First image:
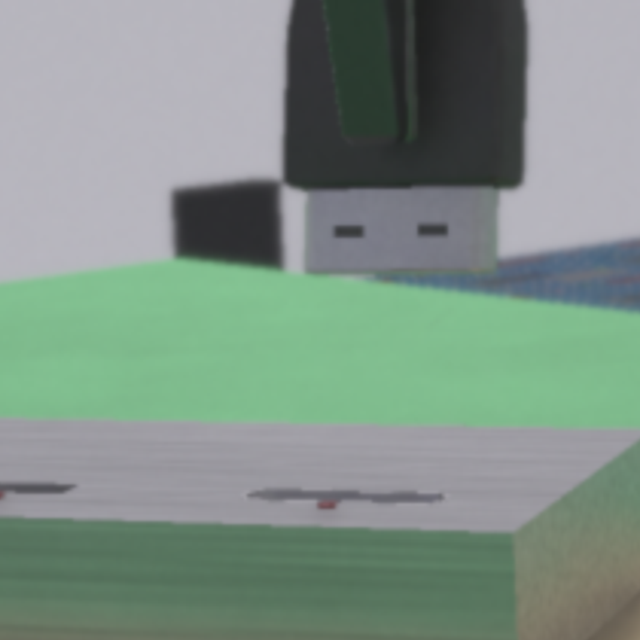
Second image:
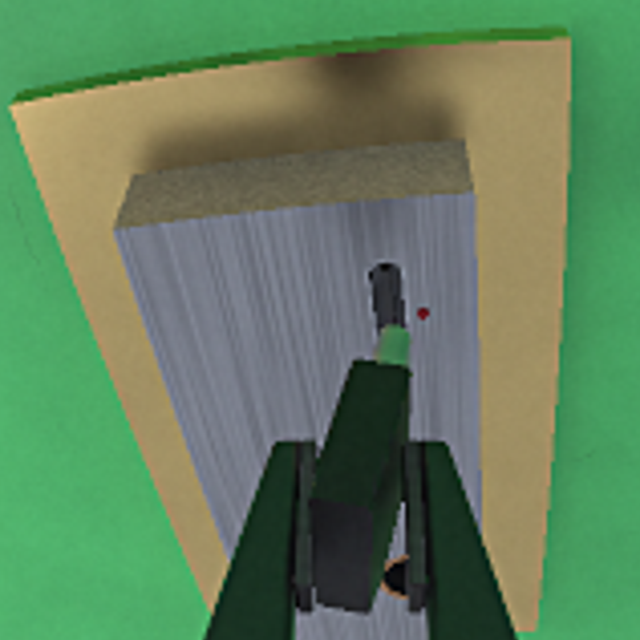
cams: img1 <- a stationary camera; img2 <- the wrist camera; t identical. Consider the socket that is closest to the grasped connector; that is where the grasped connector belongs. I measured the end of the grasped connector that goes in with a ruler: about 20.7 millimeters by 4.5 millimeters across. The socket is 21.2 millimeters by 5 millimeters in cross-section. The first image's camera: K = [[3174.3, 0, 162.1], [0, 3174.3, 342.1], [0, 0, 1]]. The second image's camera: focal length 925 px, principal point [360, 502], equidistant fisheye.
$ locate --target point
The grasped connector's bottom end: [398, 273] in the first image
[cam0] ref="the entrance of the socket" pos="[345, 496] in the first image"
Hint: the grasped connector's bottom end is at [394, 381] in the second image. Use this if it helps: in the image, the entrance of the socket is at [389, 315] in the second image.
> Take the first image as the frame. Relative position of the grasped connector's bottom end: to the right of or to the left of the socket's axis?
Right
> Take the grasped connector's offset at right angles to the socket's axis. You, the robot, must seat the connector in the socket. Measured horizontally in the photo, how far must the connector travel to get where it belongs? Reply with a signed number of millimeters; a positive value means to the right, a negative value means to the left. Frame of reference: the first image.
-6.4 mm
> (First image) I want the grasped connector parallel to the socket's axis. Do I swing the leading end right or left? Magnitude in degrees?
4° right
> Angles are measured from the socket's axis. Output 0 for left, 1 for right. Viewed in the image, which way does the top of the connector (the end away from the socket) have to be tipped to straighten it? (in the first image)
0
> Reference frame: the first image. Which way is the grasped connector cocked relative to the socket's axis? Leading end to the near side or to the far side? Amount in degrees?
12° to the near side
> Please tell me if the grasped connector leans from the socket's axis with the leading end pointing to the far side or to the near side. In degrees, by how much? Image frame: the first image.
12° to the near side
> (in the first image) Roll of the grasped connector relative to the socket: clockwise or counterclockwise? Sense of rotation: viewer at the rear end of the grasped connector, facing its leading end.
Clockwise
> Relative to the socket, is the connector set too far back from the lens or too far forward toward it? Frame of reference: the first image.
Too far forward toward the lens, 3.0 mm.
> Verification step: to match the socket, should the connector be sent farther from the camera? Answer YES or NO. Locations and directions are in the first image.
YES
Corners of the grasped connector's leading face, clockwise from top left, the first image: [296, 272], [484, 270], [502, 274], [316, 276]
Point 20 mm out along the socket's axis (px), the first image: [335, 302]
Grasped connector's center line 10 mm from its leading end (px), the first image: [401, 173]
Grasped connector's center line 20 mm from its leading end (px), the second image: [361, 492]
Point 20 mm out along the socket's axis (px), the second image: [392, 402]
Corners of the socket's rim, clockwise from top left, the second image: [367, 263], [400, 261], [409, 362], [380, 364]
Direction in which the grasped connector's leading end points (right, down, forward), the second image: [0.22, -0.77, 0.60]
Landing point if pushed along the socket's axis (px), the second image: [390, 280]
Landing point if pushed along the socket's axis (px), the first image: [408, 499]
